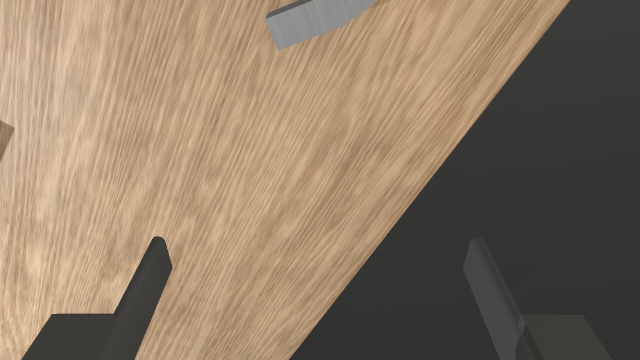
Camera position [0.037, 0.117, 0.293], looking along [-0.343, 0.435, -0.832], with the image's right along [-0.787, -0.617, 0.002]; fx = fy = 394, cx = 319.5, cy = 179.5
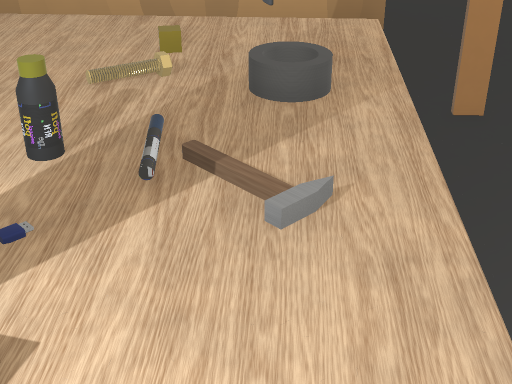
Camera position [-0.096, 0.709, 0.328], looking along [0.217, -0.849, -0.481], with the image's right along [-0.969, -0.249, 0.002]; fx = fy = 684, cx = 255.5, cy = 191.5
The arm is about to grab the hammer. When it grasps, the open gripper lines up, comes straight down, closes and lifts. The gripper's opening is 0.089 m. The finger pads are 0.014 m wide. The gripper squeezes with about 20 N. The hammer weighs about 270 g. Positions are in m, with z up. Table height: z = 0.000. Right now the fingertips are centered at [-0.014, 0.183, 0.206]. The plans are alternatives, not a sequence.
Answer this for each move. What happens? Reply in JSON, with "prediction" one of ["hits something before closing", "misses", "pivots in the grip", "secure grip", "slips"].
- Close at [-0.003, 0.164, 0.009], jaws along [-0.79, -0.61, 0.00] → {"prediction": "slips"}
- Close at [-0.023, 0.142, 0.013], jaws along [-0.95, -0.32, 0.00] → {"prediction": "hits something before closing"}
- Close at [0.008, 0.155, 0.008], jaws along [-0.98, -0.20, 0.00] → {"prediction": "secure grip"}
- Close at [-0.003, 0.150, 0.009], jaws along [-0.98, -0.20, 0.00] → {"prediction": "secure grip"}
